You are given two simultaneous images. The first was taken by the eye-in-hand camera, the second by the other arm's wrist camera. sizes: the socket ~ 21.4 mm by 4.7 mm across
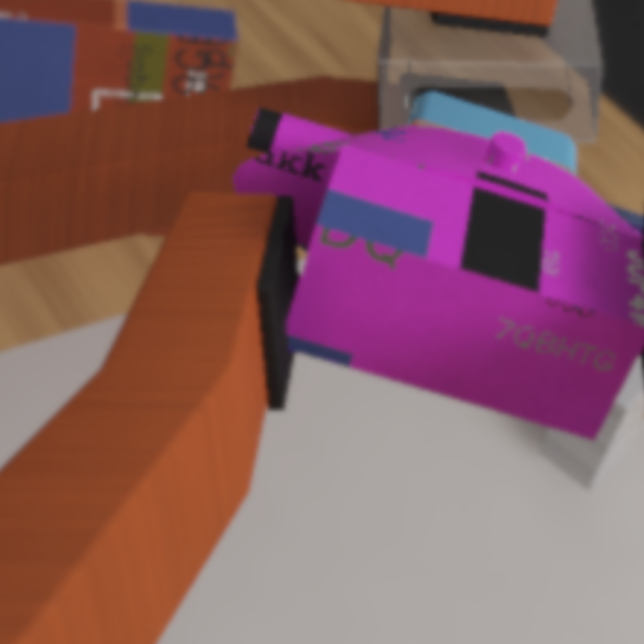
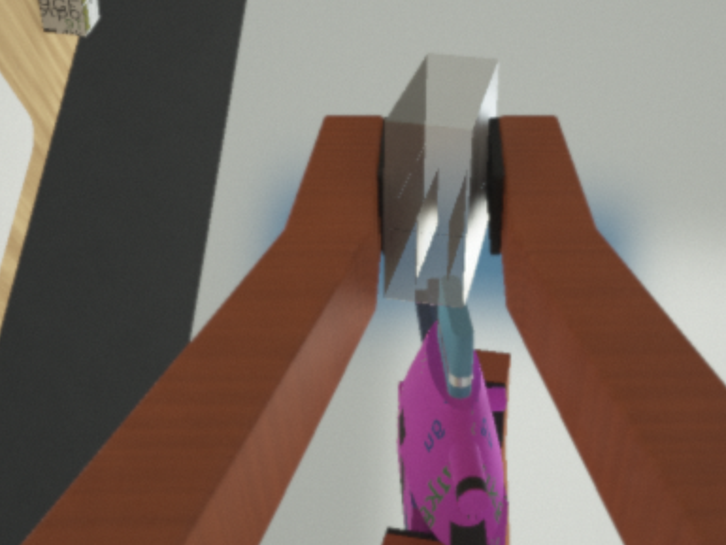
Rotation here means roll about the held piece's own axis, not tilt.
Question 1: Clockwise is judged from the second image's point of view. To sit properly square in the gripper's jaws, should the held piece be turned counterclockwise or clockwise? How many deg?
Clockwise, 17°
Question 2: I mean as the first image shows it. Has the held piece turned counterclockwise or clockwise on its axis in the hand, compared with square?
Clockwise
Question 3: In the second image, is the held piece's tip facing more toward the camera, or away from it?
Toward
